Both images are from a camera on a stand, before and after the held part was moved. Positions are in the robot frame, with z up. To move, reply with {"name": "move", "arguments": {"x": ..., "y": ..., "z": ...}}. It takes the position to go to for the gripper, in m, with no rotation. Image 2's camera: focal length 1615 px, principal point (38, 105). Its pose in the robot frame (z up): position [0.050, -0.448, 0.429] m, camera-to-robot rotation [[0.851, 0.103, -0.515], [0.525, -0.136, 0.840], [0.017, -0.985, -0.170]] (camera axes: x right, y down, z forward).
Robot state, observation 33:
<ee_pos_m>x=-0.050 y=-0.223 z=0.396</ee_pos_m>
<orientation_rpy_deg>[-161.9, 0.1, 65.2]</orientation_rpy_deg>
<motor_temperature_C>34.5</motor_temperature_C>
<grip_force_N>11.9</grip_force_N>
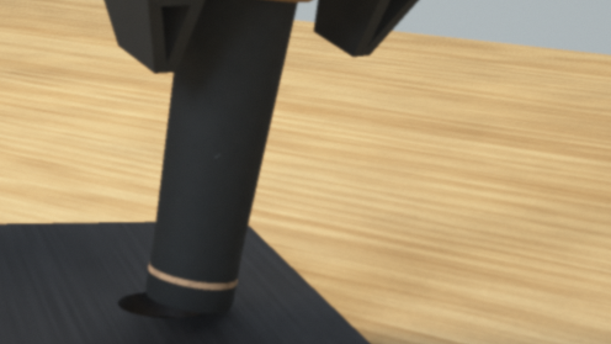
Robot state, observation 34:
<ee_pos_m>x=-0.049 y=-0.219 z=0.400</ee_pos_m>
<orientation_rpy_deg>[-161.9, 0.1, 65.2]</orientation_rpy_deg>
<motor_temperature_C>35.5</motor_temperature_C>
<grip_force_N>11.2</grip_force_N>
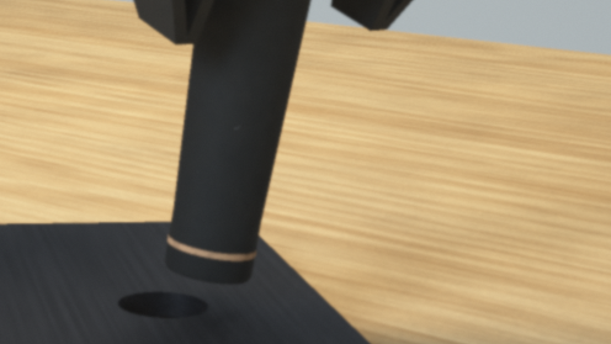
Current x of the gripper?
-0.049 m

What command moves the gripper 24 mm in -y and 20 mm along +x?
{"name": "move", "arguments": {"x": -0.029, "y": -0.243, "z": 0.400}}

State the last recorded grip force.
11.2 N

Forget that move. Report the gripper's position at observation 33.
x=-0.050 y=-0.223 z=0.396
